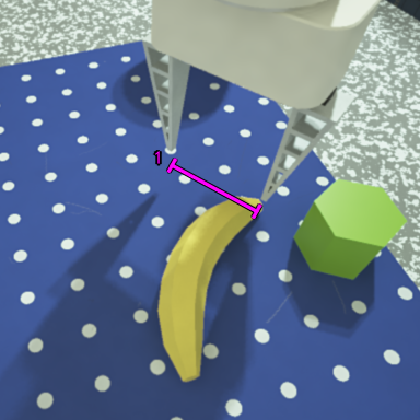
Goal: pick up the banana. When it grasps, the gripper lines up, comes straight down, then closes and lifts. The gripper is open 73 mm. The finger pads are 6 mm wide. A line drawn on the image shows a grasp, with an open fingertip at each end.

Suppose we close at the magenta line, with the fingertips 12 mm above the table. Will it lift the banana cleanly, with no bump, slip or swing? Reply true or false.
false
